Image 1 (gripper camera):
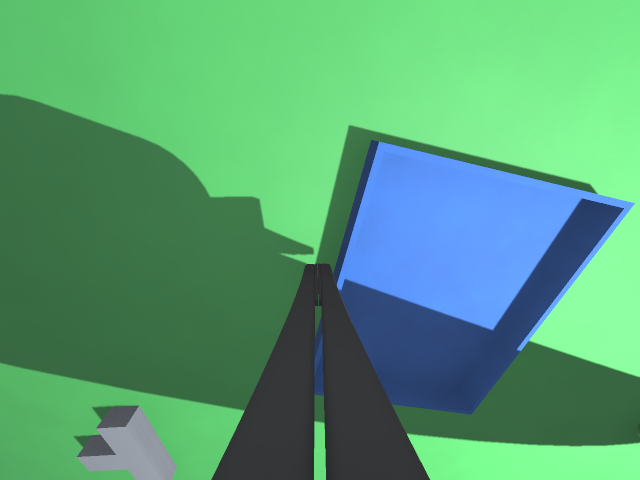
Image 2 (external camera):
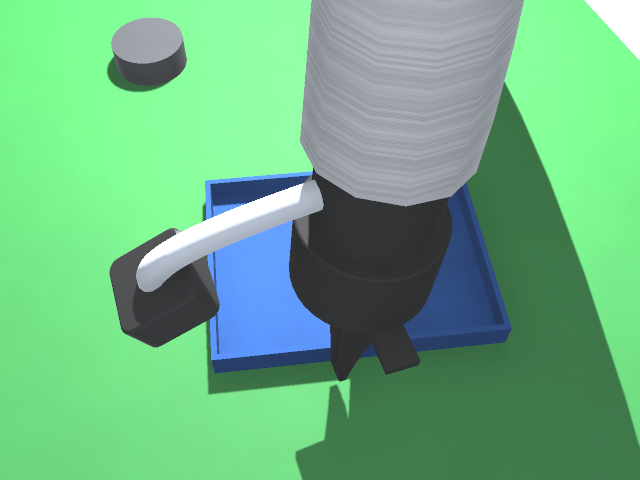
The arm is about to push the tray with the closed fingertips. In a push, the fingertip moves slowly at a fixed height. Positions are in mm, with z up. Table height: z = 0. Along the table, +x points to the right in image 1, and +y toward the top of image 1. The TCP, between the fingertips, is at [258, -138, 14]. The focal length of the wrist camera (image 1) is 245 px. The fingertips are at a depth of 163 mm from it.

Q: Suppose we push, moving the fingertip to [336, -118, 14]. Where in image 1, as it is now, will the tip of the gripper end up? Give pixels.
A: [440, 236]

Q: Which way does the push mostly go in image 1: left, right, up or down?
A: right

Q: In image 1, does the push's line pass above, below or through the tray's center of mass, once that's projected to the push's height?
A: Above it

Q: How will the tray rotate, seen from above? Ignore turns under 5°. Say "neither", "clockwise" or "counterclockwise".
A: clockwise

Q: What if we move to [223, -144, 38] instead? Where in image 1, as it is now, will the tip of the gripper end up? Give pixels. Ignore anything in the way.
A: [258, 295]
